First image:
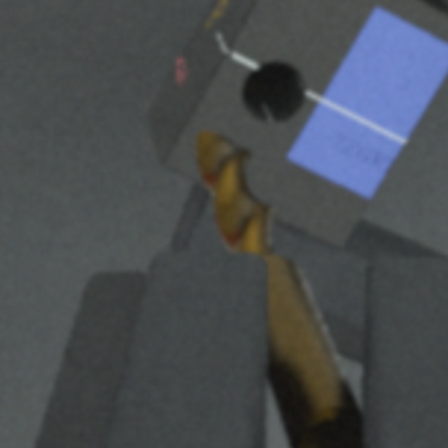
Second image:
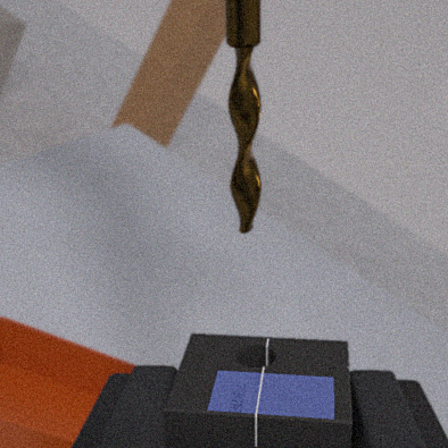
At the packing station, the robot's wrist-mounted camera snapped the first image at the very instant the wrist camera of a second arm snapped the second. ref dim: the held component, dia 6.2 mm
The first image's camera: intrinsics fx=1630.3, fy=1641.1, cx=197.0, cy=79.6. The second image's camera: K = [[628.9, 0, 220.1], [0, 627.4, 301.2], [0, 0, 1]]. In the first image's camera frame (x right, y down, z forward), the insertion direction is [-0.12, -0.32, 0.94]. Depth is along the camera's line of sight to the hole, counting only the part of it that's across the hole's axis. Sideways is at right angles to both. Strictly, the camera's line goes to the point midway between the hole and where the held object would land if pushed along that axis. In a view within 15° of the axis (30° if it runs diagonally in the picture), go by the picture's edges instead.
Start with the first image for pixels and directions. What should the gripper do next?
Move the held component 8.5 mm right and 6.2 mm to the far side. Then slide it straight in.
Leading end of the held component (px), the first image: [220, 147]
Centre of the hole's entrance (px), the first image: [274, 92]
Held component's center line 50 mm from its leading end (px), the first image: [302, 367]
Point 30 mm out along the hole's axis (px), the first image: [319, 184]
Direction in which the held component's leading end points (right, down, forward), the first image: [-0.12, -0.32, 0.94]
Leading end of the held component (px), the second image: [246, 227]
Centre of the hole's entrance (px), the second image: [256, 356]
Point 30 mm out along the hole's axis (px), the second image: [255, 218]
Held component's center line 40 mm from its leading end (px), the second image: [243, 10]
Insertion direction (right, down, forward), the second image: [0.03, 0.88, 0.47]
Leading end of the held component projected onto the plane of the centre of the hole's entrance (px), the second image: [247, 330]
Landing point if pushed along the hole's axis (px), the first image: [193, 77]
